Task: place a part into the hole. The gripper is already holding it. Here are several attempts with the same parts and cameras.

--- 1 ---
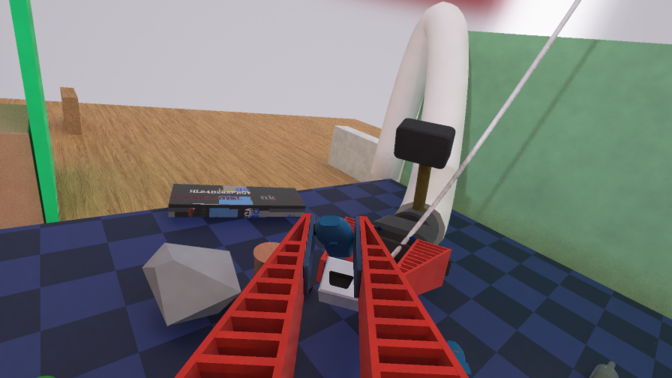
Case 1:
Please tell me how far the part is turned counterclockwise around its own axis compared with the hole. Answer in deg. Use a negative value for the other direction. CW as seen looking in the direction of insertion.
+9
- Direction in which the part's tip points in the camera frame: [0.15, 0.53, 0.84]
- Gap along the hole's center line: 46 mm

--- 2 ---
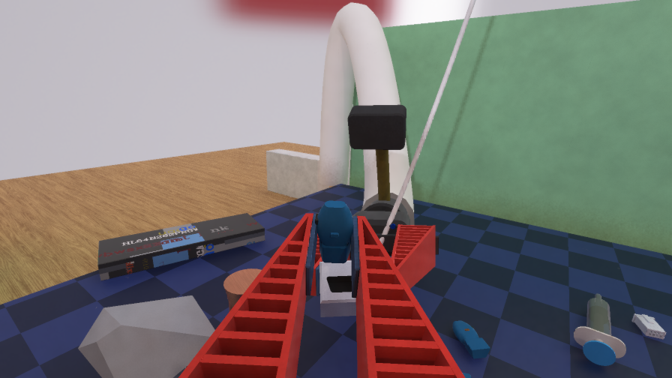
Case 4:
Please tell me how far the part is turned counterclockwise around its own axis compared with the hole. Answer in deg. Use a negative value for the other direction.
-5
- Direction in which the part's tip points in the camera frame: [-0.01, 0.81, 0.59]
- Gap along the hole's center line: 20 mm

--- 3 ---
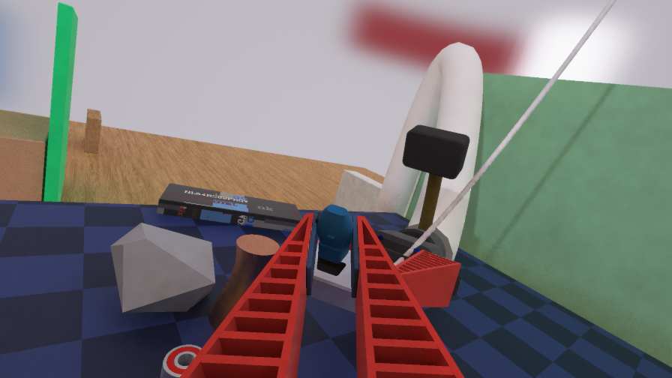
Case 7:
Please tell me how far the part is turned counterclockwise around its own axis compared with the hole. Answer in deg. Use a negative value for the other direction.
0
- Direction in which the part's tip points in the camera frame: [-0.09, 0.71, 0.70]
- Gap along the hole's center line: 11 mm

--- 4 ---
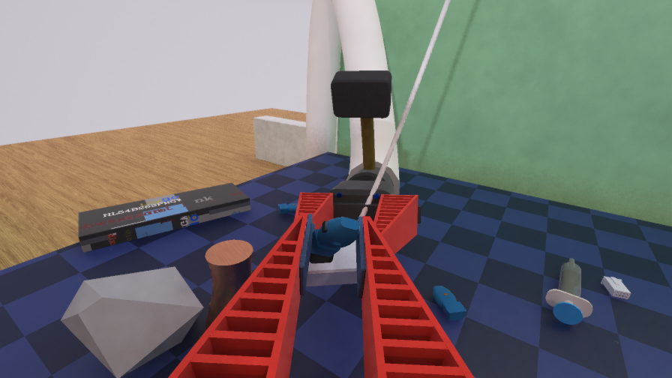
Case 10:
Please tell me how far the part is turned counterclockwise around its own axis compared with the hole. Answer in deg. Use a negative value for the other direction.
-7
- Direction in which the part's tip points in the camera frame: [-0.42, 0.45, 0.79]
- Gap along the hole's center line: 10 mm

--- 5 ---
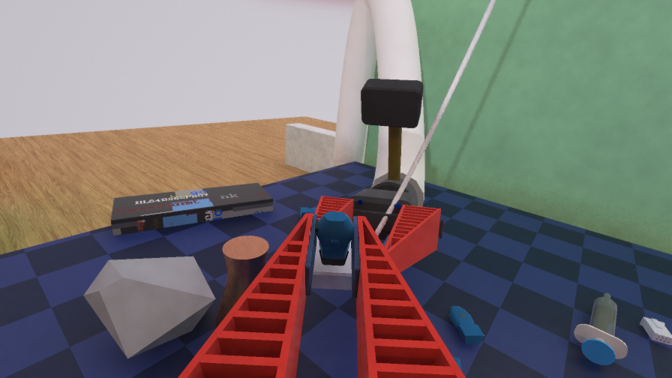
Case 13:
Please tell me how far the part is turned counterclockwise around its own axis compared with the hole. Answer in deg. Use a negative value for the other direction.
0
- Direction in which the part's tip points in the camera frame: [-0.03, 0.61, 0.80]
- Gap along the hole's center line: 7 mm

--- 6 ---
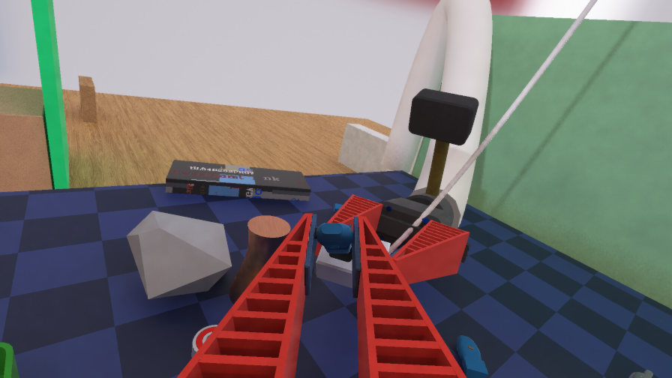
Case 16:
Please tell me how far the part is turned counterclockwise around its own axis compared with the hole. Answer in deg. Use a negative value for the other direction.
+15
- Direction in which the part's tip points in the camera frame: [0.09, 0.38, 0.92]
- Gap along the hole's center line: 8 mm

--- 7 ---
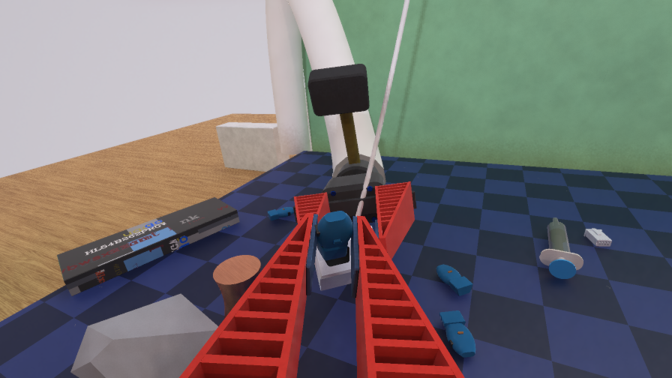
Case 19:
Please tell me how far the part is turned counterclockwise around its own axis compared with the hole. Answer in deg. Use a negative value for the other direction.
-1
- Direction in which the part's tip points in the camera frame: [-0.03, 0.61, 0.80]
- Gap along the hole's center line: 11 mm

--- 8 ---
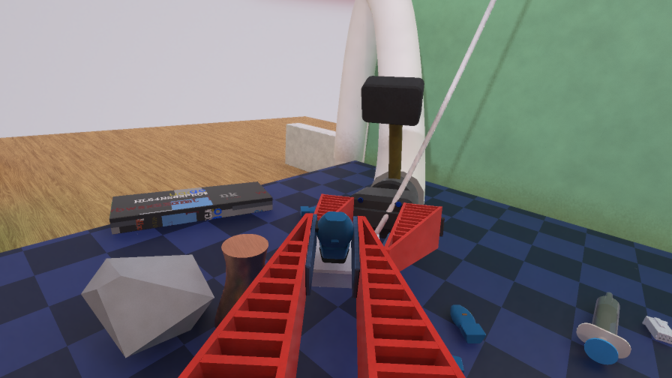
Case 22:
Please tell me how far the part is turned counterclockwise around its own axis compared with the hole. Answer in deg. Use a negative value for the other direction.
0
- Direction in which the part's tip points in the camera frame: [-0.03, 0.61, 0.80]
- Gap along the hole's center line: 5 mm
